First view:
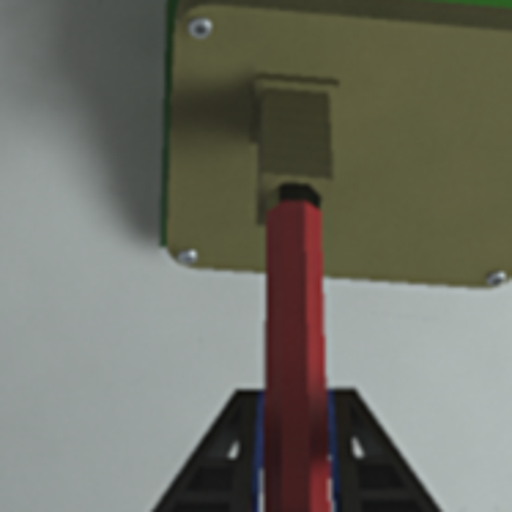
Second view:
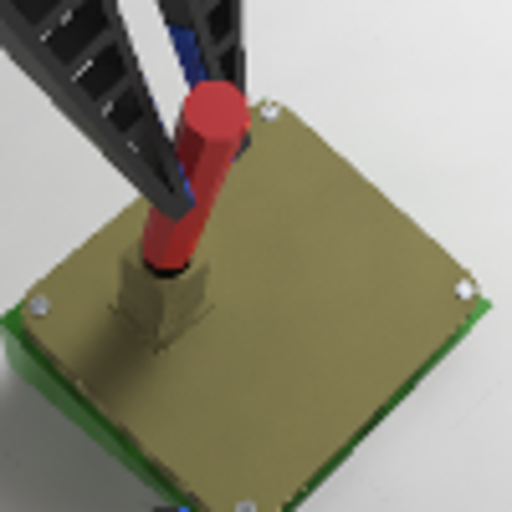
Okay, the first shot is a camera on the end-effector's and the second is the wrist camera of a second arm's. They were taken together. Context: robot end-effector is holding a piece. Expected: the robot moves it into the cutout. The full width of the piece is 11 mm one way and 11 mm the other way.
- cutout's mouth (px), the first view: (293, 202)
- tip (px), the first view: (293, 219)
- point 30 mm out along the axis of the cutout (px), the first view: (294, 313)
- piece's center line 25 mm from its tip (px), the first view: (294, 320)
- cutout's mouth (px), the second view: (166, 254)
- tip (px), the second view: (167, 245)
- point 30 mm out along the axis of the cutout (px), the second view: (173, 194)
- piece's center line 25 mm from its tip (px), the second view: (183, 201)
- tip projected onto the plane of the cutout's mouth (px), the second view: (166, 254)
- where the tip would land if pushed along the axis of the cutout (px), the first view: (293, 202)
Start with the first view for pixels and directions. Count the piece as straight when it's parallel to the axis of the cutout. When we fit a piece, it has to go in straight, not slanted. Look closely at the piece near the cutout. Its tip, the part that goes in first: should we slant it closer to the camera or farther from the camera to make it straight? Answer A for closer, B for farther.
B
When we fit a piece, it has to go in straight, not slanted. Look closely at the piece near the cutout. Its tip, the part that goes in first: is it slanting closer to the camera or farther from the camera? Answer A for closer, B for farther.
A
